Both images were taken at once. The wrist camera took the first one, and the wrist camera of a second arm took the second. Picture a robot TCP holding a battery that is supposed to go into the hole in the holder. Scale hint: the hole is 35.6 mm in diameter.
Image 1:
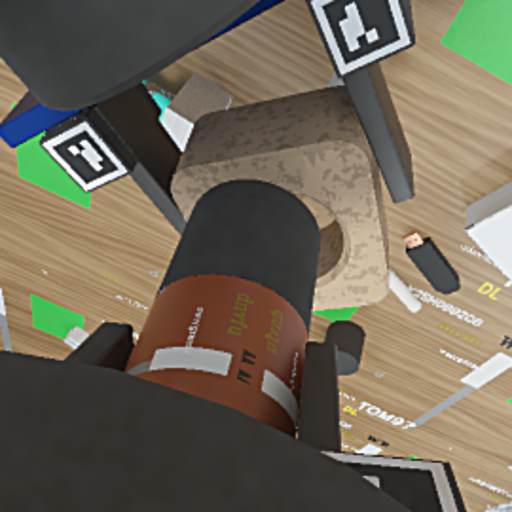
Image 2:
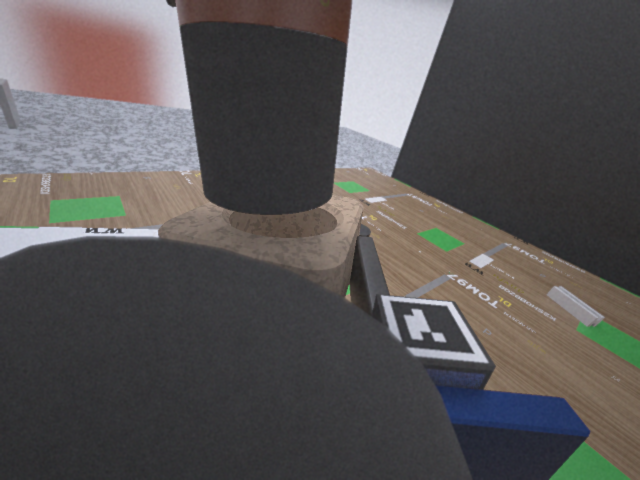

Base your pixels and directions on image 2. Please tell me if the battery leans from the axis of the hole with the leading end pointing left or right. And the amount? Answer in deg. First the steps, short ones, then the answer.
Leading end at (270, 190)
30 mm back along its center line: (268, 54)
If it were straight, that would be at (271, 55)
The difference has a component of 2.4 px left
At about 4.77 px/mm, that's 2.4 / 4.77 = 0.5 mm
Its tail end leans asin(0.5 / 30) = 1° that way, so its leading end points right
So: Right, 1°
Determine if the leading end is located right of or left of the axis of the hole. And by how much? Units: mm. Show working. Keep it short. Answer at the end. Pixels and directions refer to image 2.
Leading end at (270, 190), hole at (284, 212)
Gap along the axis ≈ 11.2 mm
Pushed straight in, it lands at (270, 228)
Its miss has a component of 13.9 px left
Scale that way ≈ 3.28 px/mm
Offset = 13.9 / 3.28 = 4.2 mm
So: Left, 4.2 mm
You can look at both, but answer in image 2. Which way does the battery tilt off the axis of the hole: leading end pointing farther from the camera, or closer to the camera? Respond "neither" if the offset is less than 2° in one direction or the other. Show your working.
If it were straight, the battery would be seen about 74° from end-on
It's seen about 70° from end-on
Its tail end leans 74 - 70 = 4° closer to the camera, so its leading end points farther from the camera
So: Farther
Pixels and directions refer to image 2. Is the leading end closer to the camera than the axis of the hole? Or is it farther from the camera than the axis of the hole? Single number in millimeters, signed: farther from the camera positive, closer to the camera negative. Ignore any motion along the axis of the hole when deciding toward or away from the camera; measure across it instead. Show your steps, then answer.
Image 2: leading end at (270, 190), hole at (284, 212)
Image 1: leading end at (255, 236), hole at (281, 247)
Let g be the gap along the axis, d the offset away from image 2's camera, and s the offset to the right in image 2
s ≈ -4.2 mm
In image 2 it looks 5.7 mm out along the axis: 0.94 g + 0.34 d + 0.01 s = 5.7
In image 1 it looks -6.8 mm across the axis (right is positive): 0.71 d - 0.71 s = -6.8
Solving: g = 11.1 mm, d = -13.8 mm
So: -13.8
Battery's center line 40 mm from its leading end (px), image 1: (221, 362)
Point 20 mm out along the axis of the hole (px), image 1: (273, 300)
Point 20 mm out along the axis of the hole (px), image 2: (286, 149)
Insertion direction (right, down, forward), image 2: [-0.08, 0.90, 0.42]
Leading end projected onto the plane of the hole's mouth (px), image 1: (261, 207)
